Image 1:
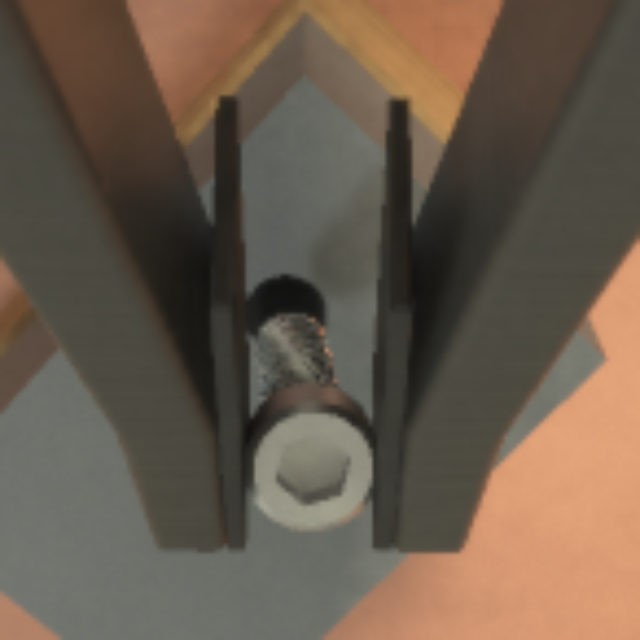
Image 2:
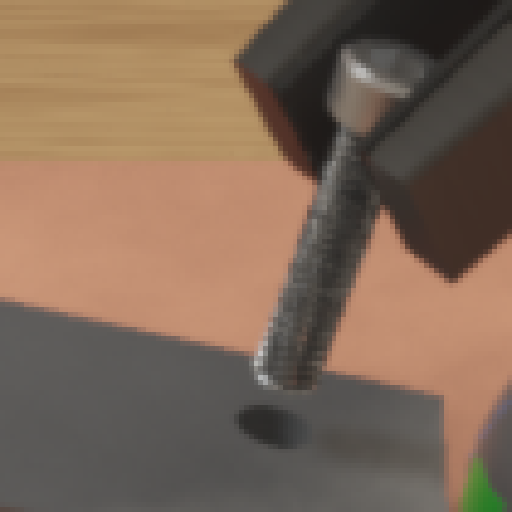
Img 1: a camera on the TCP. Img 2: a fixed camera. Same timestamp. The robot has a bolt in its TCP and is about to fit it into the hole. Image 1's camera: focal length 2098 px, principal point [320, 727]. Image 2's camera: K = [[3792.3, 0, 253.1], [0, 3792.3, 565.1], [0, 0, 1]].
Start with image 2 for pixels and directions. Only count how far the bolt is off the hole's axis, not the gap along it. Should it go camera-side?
No.
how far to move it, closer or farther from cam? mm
farther, 1.5 mm
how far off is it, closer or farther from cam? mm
closer, 1.5 mm
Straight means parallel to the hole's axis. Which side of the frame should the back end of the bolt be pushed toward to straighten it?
Left
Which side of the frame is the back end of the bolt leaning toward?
Right
